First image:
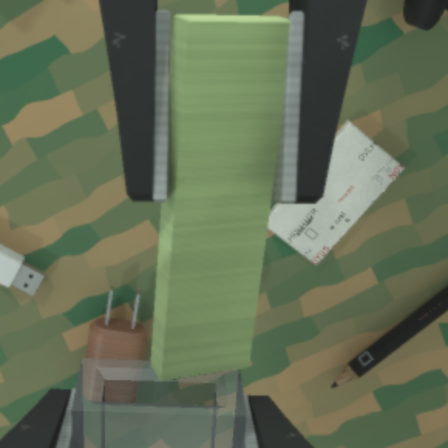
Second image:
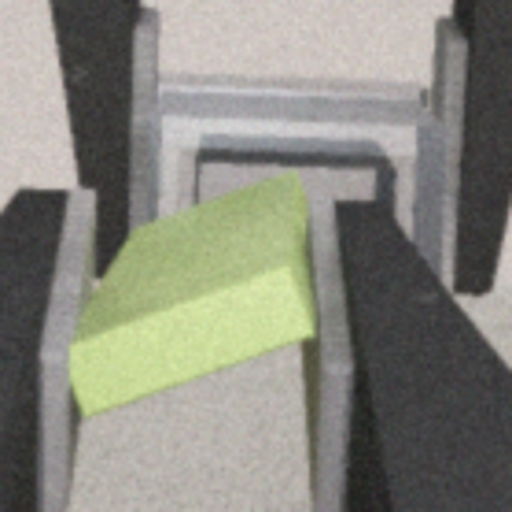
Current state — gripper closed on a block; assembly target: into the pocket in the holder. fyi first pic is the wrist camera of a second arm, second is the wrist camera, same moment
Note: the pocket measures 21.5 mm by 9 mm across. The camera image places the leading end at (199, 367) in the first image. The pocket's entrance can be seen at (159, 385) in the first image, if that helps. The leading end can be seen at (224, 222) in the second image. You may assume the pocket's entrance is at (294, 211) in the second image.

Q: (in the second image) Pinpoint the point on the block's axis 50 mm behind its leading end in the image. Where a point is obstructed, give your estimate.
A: (194, 313)
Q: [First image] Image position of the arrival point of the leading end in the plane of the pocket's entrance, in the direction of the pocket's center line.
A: (198, 384)
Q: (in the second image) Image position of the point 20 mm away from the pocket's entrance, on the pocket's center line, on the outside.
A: (300, 241)
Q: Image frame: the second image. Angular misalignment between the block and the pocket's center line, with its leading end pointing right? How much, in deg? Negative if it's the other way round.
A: 2
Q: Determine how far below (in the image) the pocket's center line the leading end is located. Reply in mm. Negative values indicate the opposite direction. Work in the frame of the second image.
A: 1
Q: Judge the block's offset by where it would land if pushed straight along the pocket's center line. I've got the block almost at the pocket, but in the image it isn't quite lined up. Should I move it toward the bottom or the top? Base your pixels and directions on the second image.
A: top
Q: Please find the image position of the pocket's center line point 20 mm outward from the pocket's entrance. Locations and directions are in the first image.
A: (162, 289)
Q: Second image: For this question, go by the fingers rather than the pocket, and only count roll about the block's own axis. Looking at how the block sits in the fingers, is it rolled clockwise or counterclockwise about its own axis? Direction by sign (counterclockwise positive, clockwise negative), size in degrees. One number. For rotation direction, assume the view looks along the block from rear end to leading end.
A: 23
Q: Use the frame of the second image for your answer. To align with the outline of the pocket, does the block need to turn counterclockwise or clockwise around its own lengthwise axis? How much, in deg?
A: Clockwise, 23°
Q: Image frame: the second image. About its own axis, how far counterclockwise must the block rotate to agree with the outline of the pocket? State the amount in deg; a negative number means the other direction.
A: -23
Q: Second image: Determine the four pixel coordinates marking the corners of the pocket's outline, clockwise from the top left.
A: (194, 164), (398, 172), (395, 258), (191, 249)
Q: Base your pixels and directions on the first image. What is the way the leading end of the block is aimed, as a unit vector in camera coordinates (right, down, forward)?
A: [-0.06, 0.88, 0.48]
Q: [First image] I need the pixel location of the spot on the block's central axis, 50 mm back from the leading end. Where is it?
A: (227, 95)
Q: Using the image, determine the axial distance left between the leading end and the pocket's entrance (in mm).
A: 4 mm
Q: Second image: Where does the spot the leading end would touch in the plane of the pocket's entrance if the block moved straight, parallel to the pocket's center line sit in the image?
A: (224, 217)
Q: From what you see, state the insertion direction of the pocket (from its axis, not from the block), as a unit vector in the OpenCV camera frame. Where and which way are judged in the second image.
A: [0.05, -0.06, 1.00]
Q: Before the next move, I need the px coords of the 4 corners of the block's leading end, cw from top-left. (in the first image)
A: (150, 367), (235, 354), (248, 368), (161, 382)
